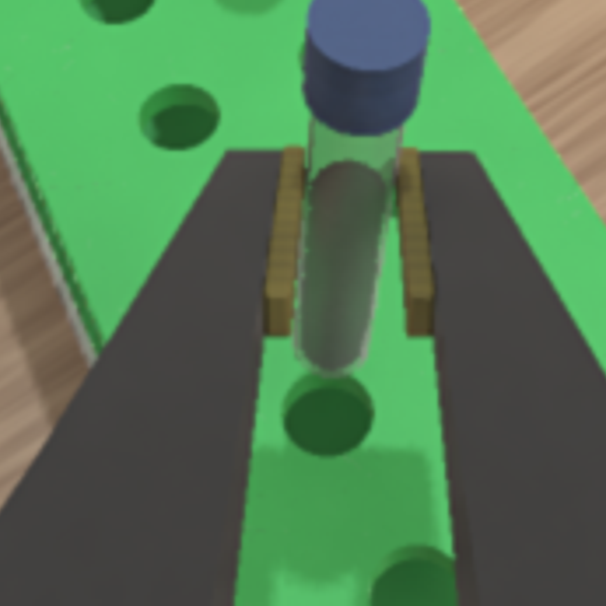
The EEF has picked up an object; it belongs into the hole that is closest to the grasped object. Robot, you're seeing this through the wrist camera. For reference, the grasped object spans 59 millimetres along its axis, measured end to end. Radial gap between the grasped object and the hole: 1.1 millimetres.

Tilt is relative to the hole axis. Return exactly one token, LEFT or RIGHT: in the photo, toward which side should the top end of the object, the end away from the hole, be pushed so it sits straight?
LEFT
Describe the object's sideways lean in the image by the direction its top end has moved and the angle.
Right, 3°
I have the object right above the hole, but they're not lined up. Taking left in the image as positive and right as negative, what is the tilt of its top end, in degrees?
-3°
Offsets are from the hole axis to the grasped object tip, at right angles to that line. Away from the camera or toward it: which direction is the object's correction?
Toward the camera.
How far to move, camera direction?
4 mm toward the camera.
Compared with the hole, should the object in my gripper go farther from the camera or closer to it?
It should go closer to the camera.
